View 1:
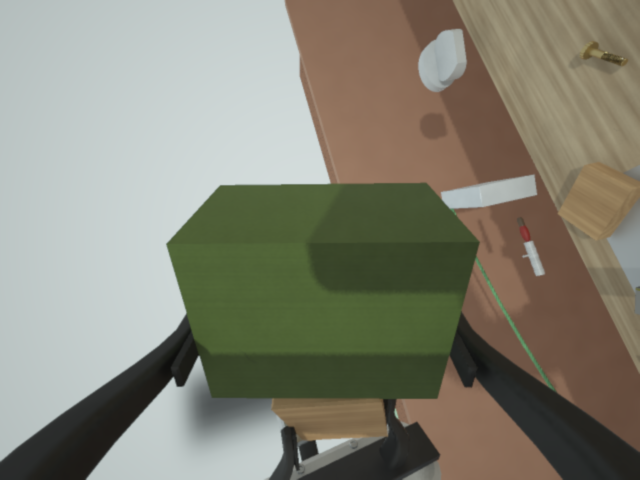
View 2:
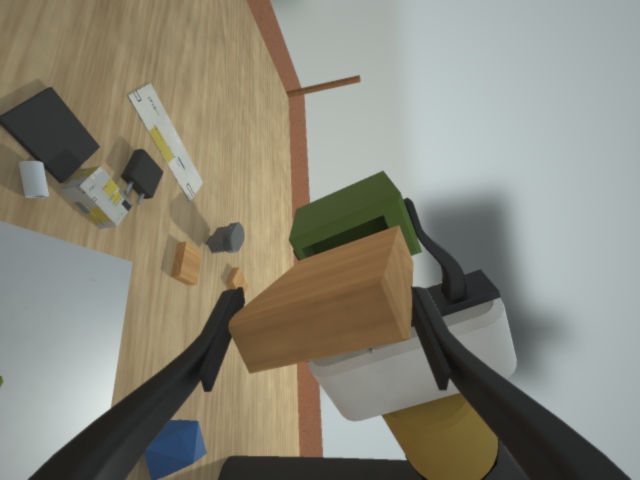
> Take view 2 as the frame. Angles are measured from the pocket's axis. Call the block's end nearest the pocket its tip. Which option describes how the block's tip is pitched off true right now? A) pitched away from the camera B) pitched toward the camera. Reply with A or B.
A

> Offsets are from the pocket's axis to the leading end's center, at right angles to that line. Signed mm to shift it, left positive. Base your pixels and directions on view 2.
1.5 mm

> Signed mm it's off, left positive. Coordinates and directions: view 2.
-1.5 mm

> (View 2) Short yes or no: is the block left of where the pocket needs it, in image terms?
No

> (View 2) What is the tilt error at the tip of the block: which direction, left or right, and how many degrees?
Right, 14°

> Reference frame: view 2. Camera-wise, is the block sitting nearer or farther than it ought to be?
nearer

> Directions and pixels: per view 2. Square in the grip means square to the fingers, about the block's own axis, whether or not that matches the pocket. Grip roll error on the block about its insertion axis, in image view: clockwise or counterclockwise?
counterclockwise
